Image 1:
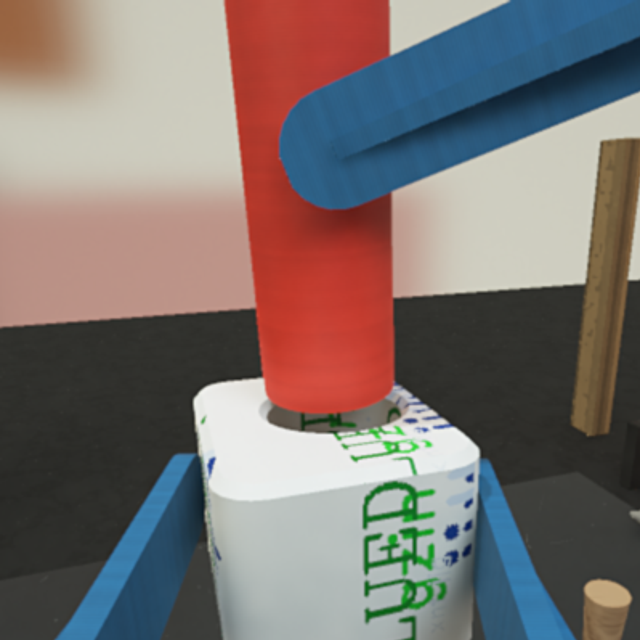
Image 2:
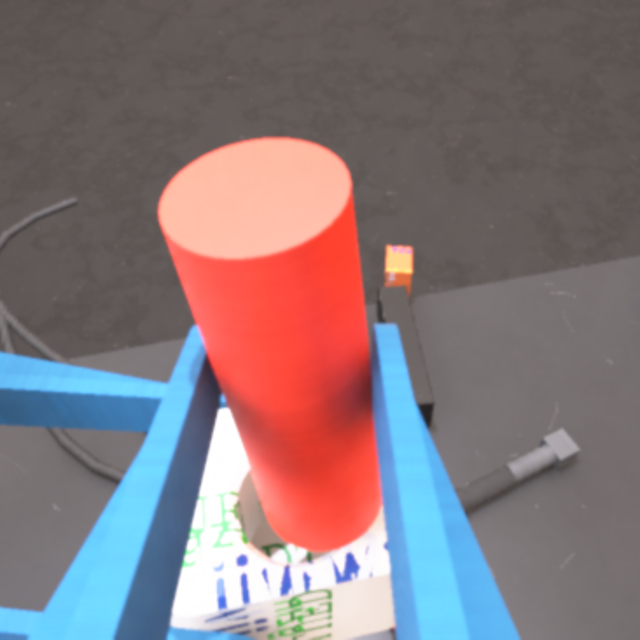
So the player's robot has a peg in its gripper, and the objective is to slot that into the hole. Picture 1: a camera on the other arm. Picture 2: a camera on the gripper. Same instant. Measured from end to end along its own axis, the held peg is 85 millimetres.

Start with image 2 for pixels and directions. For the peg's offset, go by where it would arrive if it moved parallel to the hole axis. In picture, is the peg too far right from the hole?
Yes
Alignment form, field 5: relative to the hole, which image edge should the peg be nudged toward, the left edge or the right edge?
Left edge
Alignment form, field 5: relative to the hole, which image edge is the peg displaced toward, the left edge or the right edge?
Right edge
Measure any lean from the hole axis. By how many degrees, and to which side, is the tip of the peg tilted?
6° to the right
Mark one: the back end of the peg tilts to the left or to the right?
left
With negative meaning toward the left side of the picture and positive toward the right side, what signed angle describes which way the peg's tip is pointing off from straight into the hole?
+6°
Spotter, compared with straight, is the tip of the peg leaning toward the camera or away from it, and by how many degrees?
Toward the camera, 2°
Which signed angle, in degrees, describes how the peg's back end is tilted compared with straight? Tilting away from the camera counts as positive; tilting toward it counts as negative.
+2°
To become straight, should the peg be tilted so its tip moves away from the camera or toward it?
It should be tilted so its tip moves away from the camera.
